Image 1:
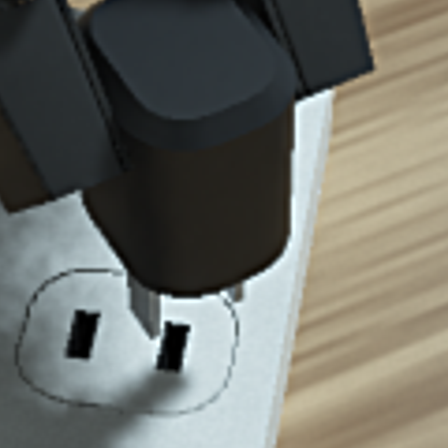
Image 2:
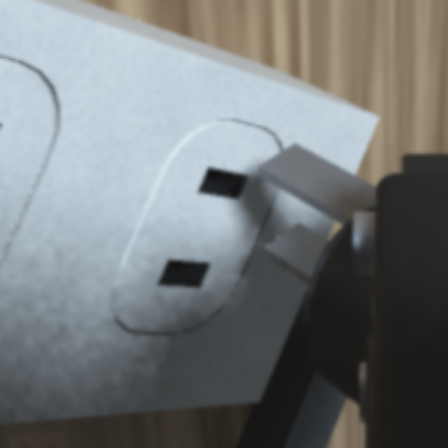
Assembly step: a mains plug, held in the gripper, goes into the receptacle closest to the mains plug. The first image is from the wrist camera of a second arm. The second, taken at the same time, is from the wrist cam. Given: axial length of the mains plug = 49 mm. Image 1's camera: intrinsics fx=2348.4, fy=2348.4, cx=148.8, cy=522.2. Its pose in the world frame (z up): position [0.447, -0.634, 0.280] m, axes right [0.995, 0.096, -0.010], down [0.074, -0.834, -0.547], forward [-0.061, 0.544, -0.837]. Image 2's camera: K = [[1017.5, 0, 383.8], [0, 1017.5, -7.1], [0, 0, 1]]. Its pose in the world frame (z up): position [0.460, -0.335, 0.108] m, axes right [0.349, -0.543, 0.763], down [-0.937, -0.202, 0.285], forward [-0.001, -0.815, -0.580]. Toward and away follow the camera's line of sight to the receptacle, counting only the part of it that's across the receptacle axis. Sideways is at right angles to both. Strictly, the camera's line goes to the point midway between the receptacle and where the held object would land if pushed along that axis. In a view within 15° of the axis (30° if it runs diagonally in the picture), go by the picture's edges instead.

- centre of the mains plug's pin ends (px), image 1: (186, 305)
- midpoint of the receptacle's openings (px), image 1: (127, 340)
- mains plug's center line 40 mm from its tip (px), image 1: (183, 97)
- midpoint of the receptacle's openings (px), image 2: (204, 228)
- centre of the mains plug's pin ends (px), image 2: (277, 198)
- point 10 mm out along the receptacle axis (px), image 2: (256, 262)
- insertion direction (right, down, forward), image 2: [-0.76, -0.29, 0.58]
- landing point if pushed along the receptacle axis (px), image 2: (228, 170)
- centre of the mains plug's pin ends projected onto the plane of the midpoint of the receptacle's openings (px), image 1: (186, 347)
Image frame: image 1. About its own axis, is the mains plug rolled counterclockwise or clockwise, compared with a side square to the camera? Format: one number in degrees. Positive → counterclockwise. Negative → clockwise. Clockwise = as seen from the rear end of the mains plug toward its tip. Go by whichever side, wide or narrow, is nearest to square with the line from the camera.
28
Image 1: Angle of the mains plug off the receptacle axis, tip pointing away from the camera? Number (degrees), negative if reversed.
0
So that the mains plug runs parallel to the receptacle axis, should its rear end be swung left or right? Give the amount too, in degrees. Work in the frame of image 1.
right, 1°
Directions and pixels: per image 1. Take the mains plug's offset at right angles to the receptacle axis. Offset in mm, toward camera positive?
1.3 mm
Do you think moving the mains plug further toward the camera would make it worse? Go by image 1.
Yes
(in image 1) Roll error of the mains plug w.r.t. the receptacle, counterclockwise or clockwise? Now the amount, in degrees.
counterclockwise, 38°
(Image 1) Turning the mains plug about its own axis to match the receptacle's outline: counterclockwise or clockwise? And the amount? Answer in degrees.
clockwise, 38°
